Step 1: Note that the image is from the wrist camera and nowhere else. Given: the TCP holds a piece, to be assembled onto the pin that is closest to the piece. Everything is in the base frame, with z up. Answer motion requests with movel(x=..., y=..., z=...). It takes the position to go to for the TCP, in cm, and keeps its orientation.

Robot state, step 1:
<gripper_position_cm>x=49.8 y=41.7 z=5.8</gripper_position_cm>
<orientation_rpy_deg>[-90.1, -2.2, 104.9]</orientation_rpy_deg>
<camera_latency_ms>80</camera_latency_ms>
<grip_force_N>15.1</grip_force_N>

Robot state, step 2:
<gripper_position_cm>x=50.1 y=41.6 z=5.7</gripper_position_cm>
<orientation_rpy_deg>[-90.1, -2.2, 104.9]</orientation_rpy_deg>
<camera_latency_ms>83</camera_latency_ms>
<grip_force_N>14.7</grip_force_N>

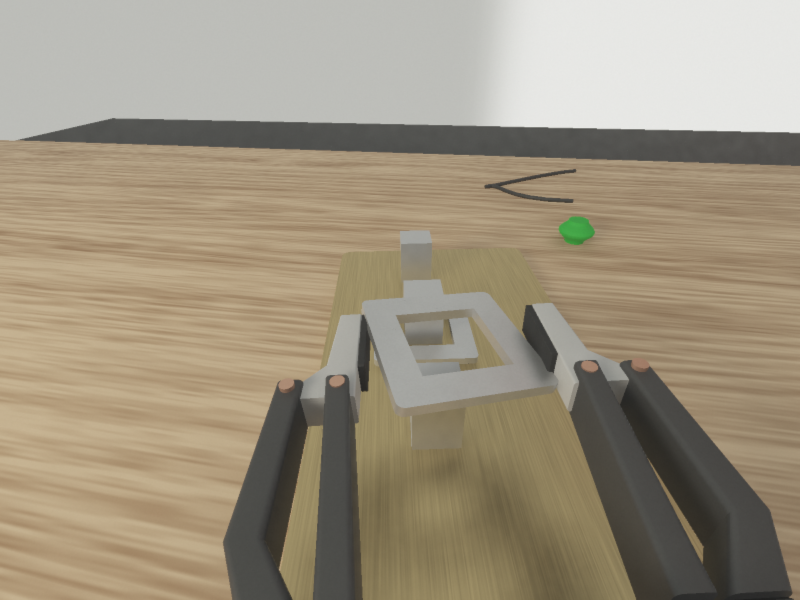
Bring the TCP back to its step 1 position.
movel(x=49.8, y=41.7, z=5.8)

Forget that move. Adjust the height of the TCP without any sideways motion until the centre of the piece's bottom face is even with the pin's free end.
movel(x=50.1, y=41.6, z=3.6)

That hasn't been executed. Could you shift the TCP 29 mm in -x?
movel(x=47.2, y=41.6, z=5.7)
